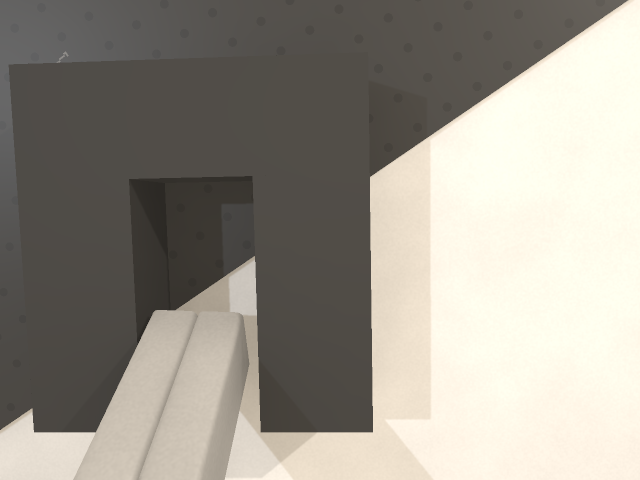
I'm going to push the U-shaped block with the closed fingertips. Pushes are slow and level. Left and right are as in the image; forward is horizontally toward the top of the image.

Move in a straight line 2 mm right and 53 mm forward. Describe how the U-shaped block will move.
It slides along with almost no turn.
